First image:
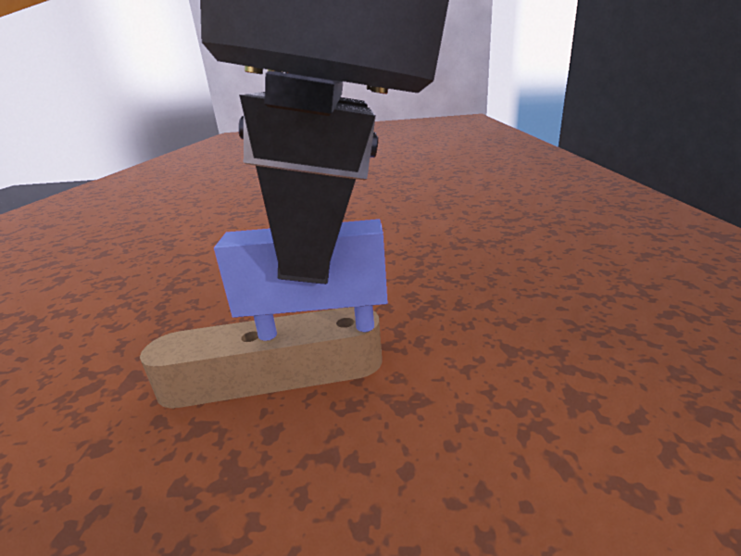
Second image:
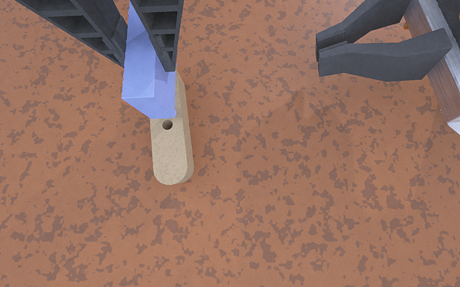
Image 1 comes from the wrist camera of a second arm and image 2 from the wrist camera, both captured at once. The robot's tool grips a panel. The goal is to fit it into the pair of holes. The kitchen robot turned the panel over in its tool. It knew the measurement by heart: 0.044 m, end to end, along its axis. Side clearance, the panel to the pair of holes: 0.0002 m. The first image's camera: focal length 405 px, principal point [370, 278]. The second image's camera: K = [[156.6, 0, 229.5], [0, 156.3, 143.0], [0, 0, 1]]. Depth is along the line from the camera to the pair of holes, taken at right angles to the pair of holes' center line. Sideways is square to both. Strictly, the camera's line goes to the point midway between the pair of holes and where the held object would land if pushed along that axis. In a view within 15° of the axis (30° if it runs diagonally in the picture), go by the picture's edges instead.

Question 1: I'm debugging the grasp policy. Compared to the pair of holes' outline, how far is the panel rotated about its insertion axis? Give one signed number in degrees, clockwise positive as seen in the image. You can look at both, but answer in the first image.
6.2°

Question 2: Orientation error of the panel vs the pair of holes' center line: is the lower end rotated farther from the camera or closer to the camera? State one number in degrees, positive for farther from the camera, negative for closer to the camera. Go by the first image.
0.0

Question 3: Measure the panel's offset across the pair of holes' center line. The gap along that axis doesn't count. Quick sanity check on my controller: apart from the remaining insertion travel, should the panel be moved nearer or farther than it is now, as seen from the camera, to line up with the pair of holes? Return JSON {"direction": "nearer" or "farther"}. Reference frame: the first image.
{"direction": "farther"}

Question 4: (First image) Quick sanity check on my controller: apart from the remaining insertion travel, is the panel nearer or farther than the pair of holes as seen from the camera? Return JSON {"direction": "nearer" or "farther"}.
{"direction": "nearer"}
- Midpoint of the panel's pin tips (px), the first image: [316, 331]
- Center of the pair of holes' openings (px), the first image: [298, 329]
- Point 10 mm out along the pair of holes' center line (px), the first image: [294, 309]
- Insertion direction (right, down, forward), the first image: [0.07, 0.89, 0.45]
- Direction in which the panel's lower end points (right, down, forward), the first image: [0.07, 0.89, 0.45]
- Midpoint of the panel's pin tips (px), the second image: [172, 88]
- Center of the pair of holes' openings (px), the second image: [165, 100]
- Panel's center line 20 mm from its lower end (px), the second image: [161, 72]
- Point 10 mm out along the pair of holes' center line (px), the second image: [159, 93]
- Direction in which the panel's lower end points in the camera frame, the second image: [-0.01, 0.18, 0.98]
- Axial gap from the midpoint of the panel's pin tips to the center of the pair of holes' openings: 1.7 mm
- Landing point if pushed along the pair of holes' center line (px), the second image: [172, 89]
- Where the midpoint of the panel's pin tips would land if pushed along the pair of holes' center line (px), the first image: [317, 335]
